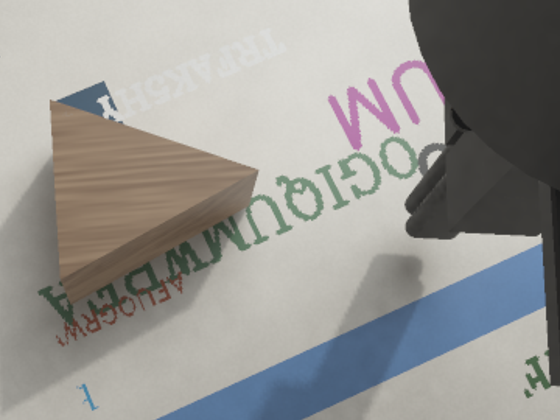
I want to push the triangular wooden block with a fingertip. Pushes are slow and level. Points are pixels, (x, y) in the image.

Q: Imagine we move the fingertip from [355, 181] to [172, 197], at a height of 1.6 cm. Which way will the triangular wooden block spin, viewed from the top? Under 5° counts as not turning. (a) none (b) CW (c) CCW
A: a
